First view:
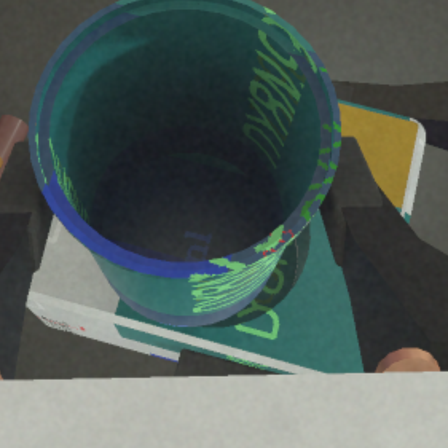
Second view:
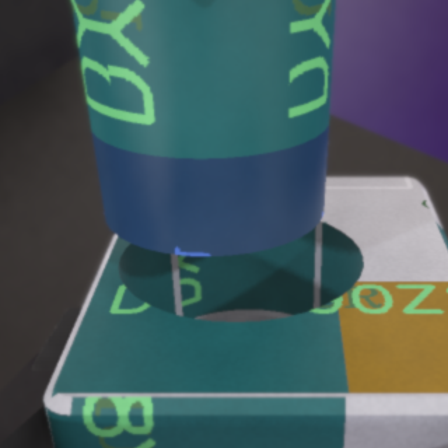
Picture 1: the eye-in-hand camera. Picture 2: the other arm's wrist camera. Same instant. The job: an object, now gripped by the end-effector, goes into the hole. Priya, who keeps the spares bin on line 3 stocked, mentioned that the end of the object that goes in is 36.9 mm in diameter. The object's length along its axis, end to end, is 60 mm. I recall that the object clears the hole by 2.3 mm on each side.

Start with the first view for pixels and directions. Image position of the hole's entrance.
(212,229)
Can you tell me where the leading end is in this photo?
(187,235)
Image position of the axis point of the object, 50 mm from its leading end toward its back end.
(185,149)
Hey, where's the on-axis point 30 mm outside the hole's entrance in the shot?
(217,186)
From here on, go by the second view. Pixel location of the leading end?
(215,207)
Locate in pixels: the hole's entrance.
(241,257)
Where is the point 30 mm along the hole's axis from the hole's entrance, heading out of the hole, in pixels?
(236,77)
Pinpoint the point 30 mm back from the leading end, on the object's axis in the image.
(206,19)
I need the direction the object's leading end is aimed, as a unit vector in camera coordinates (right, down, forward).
[0.00, 0.85, 0.53]
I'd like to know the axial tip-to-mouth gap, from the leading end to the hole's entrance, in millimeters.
7.4 mm
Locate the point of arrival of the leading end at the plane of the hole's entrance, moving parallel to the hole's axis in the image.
(217,246)
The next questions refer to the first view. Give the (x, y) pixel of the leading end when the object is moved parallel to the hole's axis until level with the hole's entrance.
(188,244)
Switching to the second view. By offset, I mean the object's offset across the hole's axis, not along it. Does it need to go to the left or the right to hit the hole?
right
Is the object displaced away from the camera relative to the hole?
Yes
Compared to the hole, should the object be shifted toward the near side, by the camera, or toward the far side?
Toward the near side, 4.6 mm.
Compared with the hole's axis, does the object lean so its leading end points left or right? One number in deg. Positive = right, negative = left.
0
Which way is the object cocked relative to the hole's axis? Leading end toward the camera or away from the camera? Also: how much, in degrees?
0°
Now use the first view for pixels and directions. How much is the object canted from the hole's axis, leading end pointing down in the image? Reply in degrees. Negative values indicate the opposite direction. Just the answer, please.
0
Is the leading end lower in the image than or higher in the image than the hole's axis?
Lower
